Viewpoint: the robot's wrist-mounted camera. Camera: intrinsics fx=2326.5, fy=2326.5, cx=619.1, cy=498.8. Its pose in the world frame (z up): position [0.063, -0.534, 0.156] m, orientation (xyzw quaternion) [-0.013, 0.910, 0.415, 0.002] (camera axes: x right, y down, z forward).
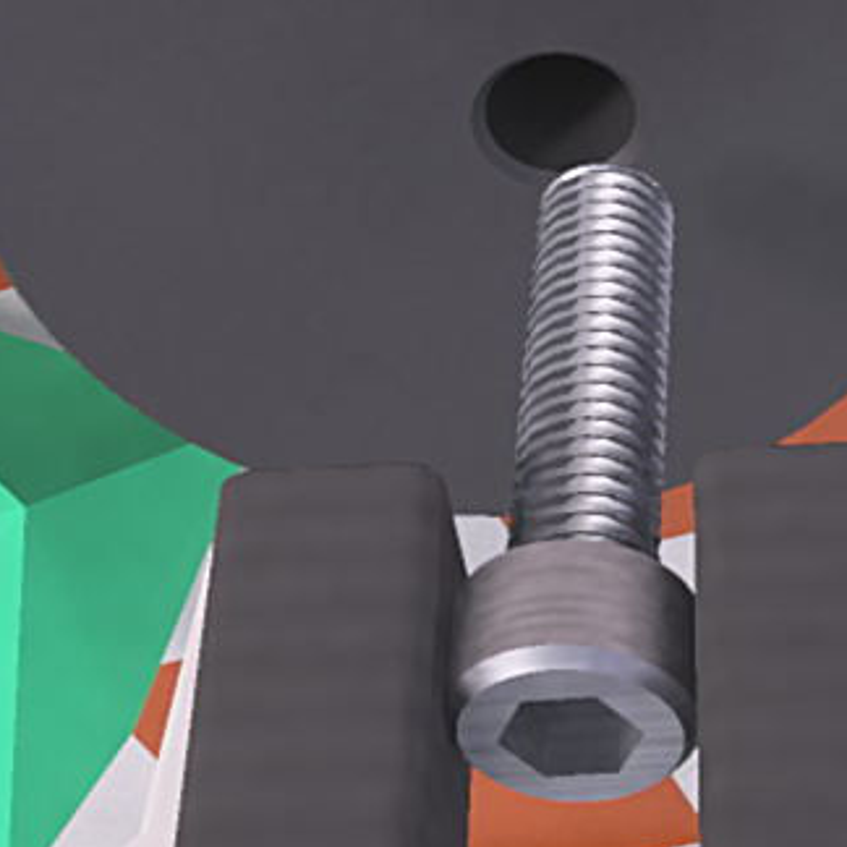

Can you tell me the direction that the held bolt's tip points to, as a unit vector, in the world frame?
[-0.03, 0.00, -1.00]

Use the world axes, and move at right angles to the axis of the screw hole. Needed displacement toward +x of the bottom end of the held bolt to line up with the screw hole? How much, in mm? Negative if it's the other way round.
+3

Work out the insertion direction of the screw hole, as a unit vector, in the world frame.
[0.00, 0.00, -1.00]

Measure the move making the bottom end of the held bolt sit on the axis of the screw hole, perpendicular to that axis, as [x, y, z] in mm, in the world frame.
[2.9, 0.1, 0.0]

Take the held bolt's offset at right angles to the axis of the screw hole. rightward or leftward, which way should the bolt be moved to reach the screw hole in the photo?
leftward

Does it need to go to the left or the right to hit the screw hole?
left

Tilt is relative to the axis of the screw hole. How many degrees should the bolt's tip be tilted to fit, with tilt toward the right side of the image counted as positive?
-2°

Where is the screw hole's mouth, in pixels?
(560, 122)

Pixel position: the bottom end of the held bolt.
(606, 211)

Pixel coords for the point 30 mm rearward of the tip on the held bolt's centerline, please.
(578, 617)

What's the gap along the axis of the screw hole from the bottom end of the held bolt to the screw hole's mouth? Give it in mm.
8 mm

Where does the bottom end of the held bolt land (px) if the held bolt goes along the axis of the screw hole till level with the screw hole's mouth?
(608, 123)
